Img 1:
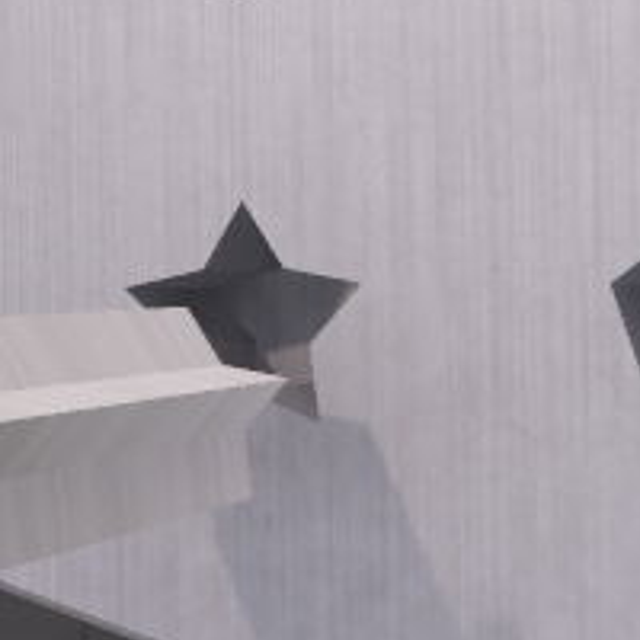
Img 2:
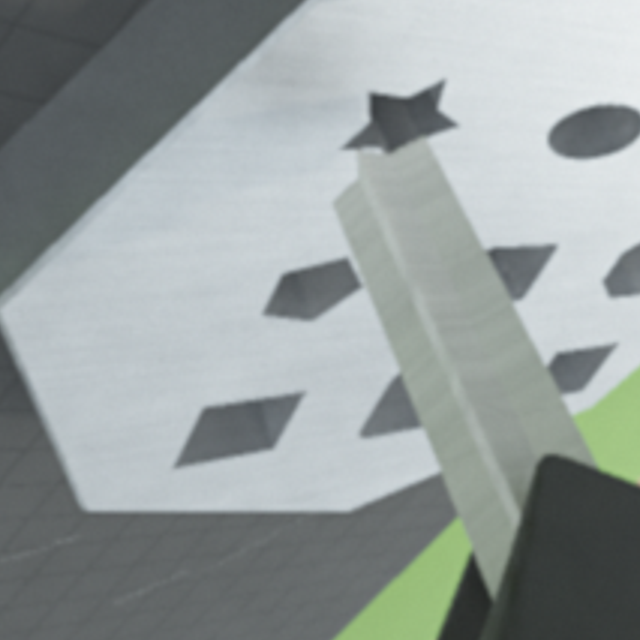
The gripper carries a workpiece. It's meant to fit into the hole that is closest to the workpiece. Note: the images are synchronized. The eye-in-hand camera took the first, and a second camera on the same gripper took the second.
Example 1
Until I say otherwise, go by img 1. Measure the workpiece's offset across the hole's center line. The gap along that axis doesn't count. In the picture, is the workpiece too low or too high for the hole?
It's too low in the picture.
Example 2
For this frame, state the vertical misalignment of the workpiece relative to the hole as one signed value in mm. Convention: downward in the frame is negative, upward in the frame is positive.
-6 mm
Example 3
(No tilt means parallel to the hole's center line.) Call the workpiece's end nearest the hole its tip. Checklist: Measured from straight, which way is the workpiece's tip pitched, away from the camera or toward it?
The tip is pitched 3° toward the camera.
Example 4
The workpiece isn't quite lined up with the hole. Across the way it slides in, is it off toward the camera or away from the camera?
away
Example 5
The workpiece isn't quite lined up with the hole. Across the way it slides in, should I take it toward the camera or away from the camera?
toward
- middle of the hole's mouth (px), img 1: [244, 323]
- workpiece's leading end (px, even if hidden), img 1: [193, 412]
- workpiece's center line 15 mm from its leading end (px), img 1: [101, 428]
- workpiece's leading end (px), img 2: [386, 173]
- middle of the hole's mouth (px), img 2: [403, 123]
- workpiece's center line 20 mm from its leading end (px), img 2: [438, 283]
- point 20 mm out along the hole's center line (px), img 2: [451, 224]
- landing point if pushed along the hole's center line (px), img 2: [363, 120]
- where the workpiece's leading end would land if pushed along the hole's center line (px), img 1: [242, 404]
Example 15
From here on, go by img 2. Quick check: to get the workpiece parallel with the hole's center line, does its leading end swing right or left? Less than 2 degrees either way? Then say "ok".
ok
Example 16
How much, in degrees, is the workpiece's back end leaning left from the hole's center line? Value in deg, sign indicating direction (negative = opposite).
-1
